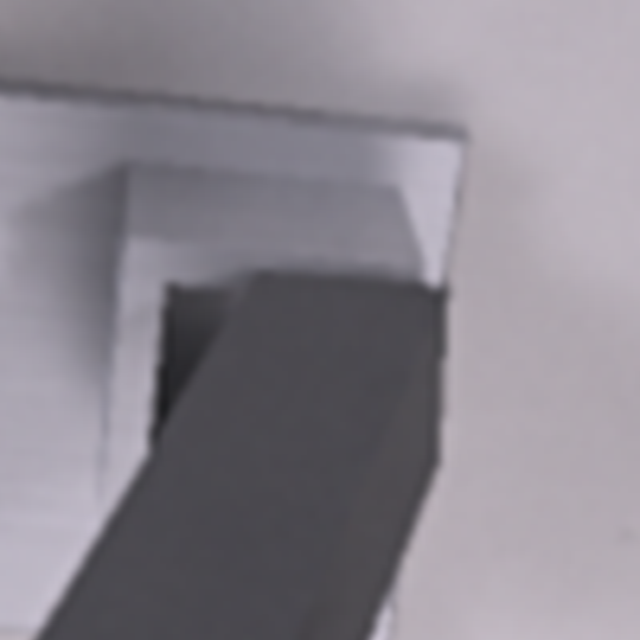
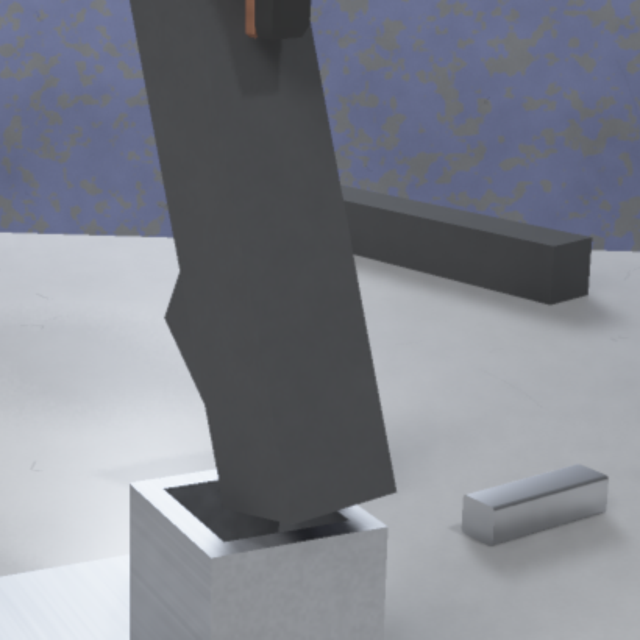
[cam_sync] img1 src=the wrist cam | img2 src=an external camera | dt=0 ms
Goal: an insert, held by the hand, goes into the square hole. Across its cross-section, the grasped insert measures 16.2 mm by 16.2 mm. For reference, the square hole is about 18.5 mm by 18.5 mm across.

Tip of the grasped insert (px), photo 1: [350, 367]
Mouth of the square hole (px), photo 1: [259, 395]
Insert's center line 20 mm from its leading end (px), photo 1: [303, 463]
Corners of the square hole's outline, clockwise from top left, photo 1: [164, 281], [381, 303], [351, 505], [142, 485]
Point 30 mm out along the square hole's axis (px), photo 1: [276, 527]
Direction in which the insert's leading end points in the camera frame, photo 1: [0.25, -0.50, 0.83]
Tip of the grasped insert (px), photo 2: [308, 500]
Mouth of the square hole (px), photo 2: [253, 503]
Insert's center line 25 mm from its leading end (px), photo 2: [273, 313]
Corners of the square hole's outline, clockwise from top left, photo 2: [162, 488], [280, 469], [350, 520], [223, 542]
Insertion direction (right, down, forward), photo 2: [0.02, 0.98, 0.22]
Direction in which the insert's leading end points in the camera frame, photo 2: [0.18, 0.98, 0.01]
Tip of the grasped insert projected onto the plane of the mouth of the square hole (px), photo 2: [307, 519]
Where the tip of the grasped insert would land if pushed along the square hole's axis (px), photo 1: [348, 357]
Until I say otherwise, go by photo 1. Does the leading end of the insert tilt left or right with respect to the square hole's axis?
Right
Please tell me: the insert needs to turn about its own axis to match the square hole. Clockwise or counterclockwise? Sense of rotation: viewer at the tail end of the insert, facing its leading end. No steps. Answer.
Clockwise
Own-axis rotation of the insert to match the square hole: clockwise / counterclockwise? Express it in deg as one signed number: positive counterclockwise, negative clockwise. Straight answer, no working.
-6
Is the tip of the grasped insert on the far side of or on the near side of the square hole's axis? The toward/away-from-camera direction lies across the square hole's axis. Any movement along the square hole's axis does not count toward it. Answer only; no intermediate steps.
Near side
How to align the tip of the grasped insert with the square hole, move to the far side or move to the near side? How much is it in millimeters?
Far side, 2 mm
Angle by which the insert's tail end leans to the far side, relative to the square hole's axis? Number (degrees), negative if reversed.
1
